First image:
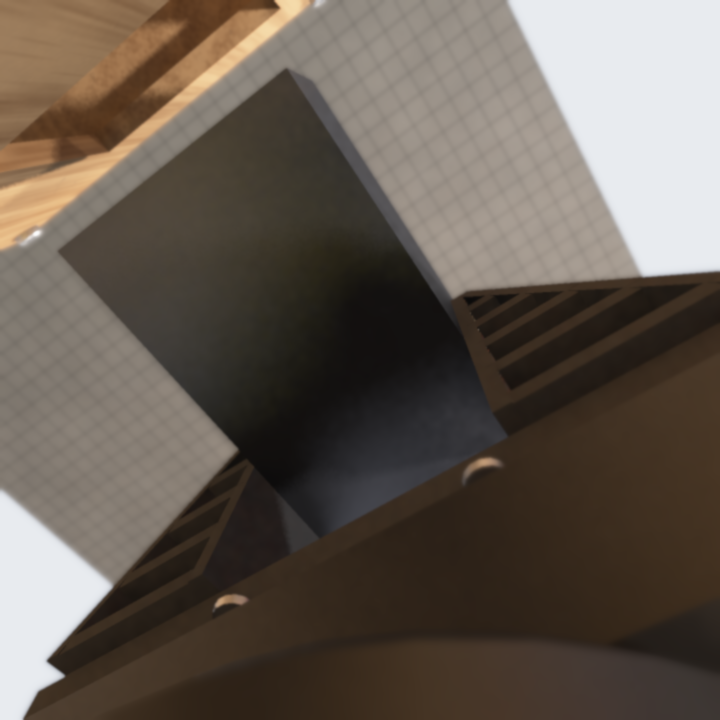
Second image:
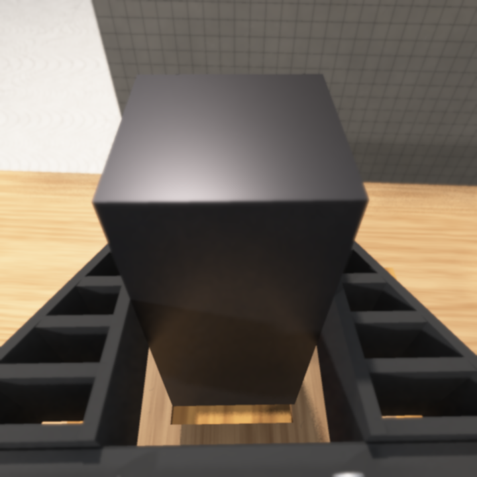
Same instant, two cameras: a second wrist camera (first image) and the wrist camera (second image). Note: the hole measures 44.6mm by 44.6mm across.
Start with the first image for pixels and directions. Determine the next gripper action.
It's lined up and straight, so guide it straight in.
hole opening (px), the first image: (152, 78)
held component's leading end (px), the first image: (203, 153)
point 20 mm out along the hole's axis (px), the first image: (232, 186)
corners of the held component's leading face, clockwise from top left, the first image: (56, 251), (286, 67), (312, 80), (154, 204)
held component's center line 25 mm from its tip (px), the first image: (293, 272)
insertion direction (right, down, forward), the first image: [-0.56, -0.75, -0.34]
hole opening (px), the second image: (231, 363)
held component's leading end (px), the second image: (233, 347)
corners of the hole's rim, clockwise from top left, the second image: (180, 315), (281, 314), (293, 422), (170, 424)
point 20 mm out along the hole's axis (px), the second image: (231, 341)
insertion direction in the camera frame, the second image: [0.00, 0.66, 0.75]
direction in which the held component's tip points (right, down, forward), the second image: [-0.01, 0.66, 0.75]
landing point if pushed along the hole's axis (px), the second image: (233, 361)
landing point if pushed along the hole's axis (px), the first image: (150, 82)
